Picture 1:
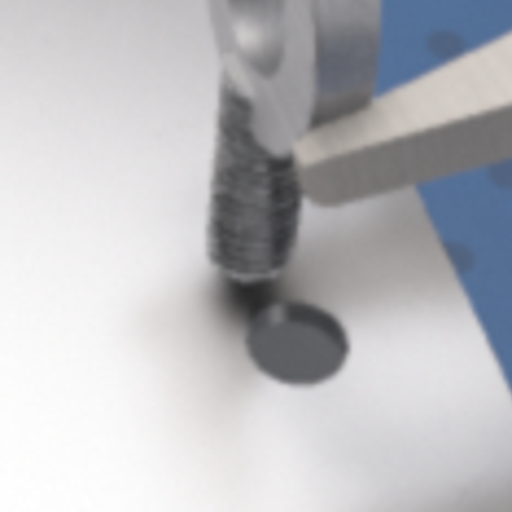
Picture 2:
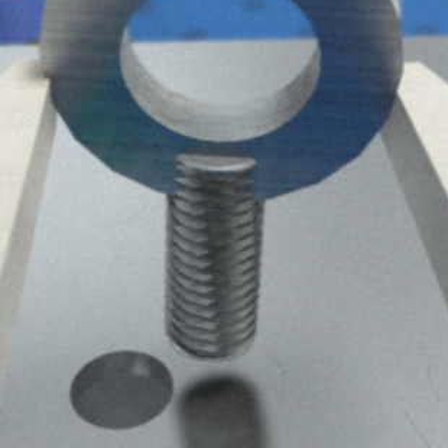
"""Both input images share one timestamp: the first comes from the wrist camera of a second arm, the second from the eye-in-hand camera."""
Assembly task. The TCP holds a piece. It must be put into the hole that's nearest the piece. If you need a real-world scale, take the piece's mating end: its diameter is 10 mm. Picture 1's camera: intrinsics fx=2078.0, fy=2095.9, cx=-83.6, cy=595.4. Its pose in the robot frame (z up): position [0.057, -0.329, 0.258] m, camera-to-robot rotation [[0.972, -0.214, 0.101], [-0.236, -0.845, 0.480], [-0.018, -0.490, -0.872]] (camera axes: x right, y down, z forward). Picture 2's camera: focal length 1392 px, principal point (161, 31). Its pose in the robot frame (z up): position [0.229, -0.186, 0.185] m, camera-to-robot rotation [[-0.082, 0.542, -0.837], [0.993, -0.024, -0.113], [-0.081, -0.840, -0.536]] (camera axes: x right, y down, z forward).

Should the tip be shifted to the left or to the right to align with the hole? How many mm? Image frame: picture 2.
left, 10 mm

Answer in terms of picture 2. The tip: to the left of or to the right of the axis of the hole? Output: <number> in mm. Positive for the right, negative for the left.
+10

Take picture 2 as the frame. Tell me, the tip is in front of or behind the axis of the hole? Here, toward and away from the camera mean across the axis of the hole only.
behind

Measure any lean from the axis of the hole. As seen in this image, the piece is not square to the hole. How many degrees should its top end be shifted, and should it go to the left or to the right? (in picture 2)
5 degrees, to the left

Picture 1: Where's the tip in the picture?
(249, 248)

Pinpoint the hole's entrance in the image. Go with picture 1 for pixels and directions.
(297, 343)

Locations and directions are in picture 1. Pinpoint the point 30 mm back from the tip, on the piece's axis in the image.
(276, 29)

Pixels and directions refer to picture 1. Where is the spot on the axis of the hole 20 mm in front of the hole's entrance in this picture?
(325, 224)

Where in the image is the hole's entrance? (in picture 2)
(121, 388)

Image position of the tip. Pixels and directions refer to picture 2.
(210, 332)

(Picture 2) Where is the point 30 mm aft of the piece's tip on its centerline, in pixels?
(219, 100)

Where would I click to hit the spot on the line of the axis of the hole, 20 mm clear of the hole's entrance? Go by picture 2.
(102, 246)

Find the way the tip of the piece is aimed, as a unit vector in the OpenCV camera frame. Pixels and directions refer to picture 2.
[-0.01, 0.84, 0.54]

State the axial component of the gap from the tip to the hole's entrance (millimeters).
5 mm

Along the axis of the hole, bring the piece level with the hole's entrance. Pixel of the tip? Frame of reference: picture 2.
(213, 368)

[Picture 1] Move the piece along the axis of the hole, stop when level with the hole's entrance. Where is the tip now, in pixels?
(243, 279)

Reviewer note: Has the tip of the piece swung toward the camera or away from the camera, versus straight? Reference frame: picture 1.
The tip has swung 4° toward the camera.

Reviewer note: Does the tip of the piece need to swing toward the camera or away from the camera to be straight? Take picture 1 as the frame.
The tip needs to swing 4° away from the camera.
